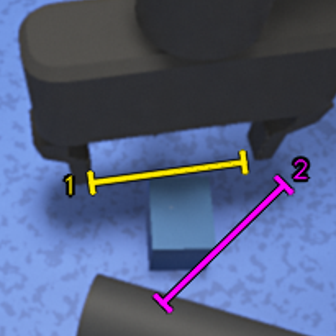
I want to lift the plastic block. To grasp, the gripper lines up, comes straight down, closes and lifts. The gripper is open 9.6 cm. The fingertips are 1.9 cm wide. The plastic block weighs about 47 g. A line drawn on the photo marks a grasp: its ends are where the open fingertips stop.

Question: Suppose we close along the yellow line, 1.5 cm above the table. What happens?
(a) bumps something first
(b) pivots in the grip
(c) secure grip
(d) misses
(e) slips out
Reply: d
